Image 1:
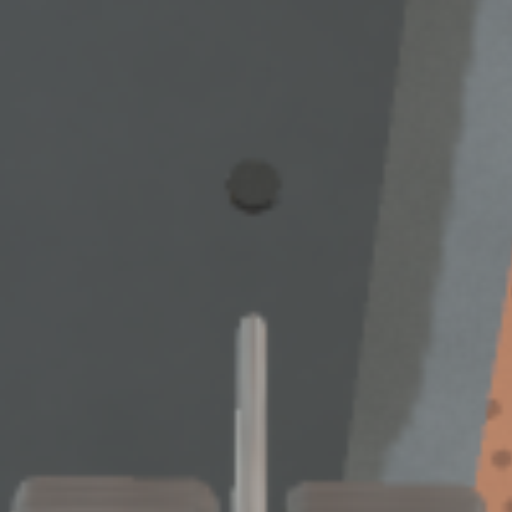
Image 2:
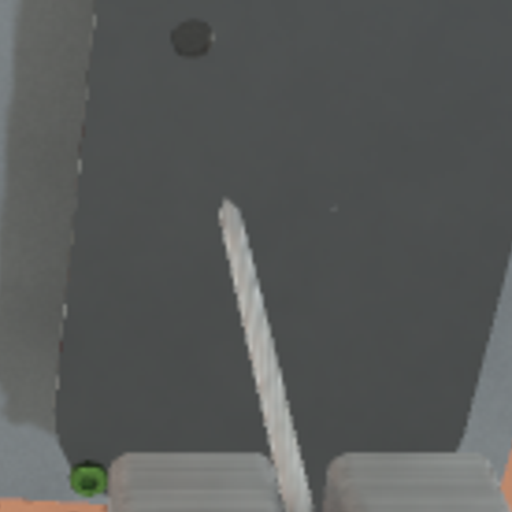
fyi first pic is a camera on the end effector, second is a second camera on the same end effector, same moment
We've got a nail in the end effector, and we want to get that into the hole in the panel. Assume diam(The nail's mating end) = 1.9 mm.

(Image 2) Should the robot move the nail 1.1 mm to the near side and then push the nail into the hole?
Yes. It's already straight, so go ahead.
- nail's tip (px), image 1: (252, 314)
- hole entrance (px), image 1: (253, 187)
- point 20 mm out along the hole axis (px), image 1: (252, 259)
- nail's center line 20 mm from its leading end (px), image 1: (250, 419)
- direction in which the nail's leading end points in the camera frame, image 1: [0.03, -0.49, 0.87]
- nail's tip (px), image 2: (226, 199)
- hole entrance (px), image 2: (192, 39)
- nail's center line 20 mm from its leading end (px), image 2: (253, 314)
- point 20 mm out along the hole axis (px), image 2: (210, 114)
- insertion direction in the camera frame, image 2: [0.00, -0.47, 0.88]
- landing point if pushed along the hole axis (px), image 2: (190, 49)
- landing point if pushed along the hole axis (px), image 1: (255, 174)
